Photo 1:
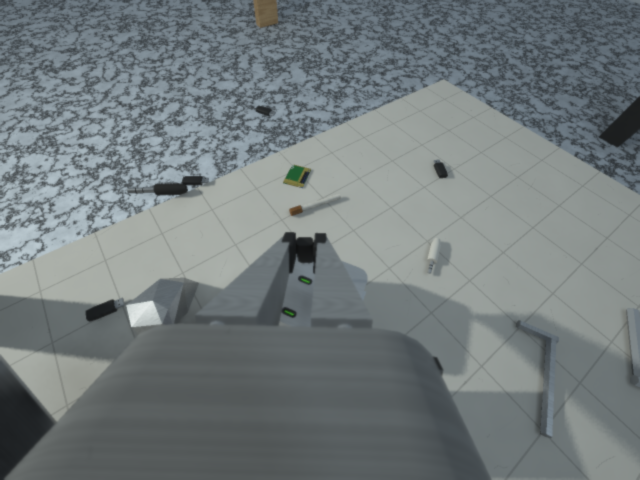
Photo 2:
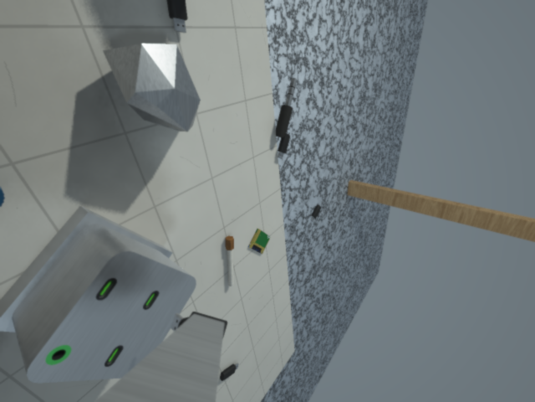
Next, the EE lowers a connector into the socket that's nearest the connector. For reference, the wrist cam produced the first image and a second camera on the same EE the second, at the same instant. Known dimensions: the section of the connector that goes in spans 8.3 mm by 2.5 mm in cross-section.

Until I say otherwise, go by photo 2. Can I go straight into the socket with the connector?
Not yet. Tilt the connector's tail end 2 deg left, pivoting on its tip. Roll it 22 deg clockwise, as seen from its tail end. Shift the connector 1 mm left and 3 mm toward the camera. Then slide it straight in.
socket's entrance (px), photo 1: (305, 280)
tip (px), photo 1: (306, 263)
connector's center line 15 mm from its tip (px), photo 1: (305, 252)
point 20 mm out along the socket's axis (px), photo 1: (304, 267)
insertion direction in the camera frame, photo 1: [-0.03, 0.54, 0.84]
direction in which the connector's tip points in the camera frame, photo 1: [0.00, 0.55, 0.83]
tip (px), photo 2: (174, 320)
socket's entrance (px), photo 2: (151, 300)
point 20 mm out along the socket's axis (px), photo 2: (170, 320)
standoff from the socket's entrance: 20 mm
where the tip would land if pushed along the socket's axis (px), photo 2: (155, 301)
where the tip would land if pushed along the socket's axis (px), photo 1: (306, 276)
